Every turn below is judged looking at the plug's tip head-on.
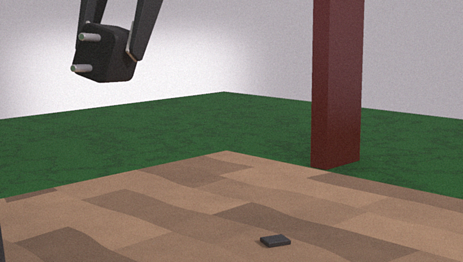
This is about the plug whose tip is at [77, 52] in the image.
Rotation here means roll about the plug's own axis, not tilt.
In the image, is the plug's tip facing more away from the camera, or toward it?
Toward
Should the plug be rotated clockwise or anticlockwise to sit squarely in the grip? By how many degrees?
Anticlockwise, 18°
